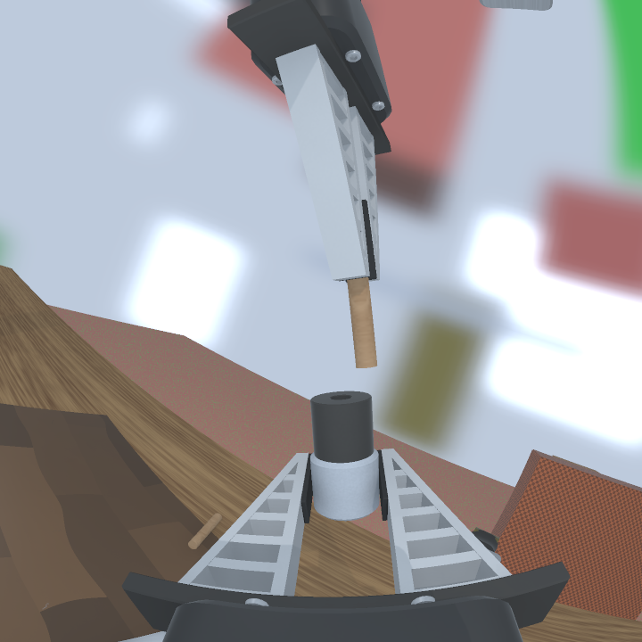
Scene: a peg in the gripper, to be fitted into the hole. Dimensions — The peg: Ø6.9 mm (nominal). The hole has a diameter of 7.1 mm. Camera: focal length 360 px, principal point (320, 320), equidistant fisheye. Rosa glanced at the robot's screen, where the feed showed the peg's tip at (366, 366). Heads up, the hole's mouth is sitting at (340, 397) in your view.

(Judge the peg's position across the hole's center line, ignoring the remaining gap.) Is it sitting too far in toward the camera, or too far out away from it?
Too far in toward the camera
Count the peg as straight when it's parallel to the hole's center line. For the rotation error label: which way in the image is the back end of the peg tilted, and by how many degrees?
Left, 2.2°
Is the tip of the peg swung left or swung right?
It's swung right.
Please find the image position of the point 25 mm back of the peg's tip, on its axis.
(358, 288)
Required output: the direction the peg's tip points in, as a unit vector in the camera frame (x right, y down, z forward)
[0.10, 0.99, 0.00]
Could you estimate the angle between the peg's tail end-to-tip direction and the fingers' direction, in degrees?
0.0 degrees
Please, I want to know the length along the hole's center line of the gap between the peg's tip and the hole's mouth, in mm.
10.5 mm
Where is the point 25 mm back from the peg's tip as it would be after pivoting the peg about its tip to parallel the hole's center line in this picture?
(361, 287)
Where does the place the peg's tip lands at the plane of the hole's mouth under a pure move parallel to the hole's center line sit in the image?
(368, 398)
